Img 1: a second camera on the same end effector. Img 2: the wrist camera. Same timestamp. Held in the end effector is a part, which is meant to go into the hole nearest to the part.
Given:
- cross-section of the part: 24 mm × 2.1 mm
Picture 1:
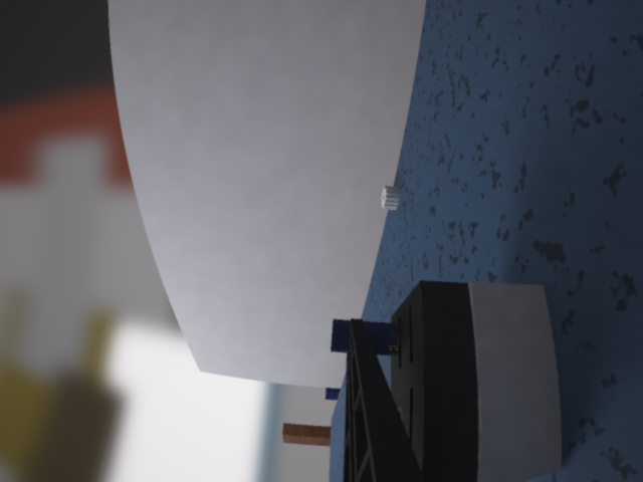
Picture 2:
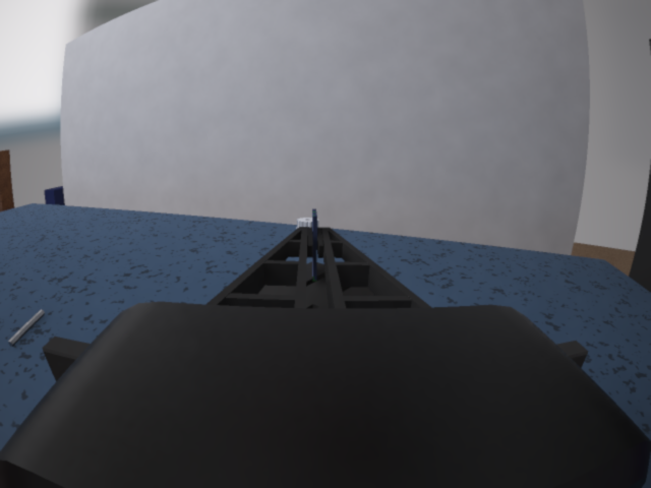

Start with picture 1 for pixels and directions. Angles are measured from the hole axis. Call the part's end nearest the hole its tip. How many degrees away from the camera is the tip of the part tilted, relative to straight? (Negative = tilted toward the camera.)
-3°
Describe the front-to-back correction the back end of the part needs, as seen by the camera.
Leaning toward the camera
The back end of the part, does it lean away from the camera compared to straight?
Yes
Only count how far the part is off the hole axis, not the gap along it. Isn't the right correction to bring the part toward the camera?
Yes
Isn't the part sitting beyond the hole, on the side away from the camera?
Yes
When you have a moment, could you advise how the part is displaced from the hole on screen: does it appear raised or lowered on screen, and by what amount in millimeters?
Raised, 2 mm
